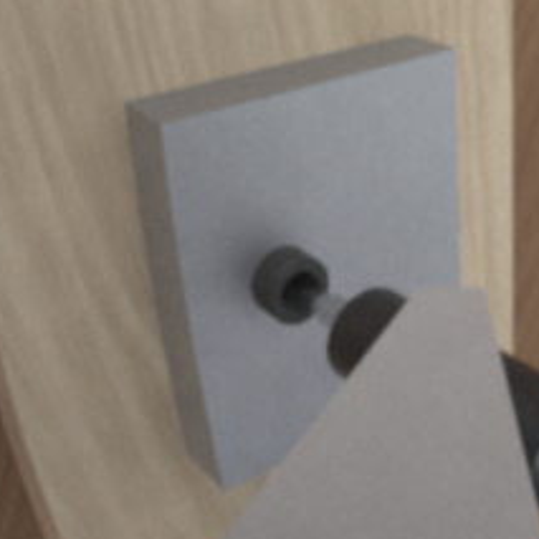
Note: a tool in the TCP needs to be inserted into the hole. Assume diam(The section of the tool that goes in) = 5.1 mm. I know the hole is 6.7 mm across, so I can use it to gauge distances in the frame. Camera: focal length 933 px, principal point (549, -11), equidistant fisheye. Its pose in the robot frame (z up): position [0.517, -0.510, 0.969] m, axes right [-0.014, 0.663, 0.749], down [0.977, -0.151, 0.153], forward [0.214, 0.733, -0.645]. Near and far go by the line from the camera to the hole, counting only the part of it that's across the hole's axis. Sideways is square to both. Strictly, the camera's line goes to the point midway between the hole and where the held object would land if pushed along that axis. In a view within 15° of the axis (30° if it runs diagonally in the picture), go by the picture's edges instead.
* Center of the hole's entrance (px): (300, 292)
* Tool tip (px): (301, 290)
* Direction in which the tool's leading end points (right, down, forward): [-0.75, -0.15, 0.64]
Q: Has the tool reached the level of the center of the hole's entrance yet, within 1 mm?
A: Yes
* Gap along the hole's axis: 0 mm
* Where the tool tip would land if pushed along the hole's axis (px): (300, 289)
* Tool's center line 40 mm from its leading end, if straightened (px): (506, 418)
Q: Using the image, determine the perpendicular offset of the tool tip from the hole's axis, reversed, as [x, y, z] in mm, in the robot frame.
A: [0.5, 0.0, 0.0]
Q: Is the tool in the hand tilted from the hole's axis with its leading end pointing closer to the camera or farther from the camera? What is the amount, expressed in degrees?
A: 0°
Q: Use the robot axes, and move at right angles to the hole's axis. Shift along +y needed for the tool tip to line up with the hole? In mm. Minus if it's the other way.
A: 0
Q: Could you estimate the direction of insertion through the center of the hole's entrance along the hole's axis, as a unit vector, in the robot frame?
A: [0.00, 0.00, -1.00]
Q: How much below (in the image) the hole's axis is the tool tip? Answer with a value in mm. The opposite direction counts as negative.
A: 0
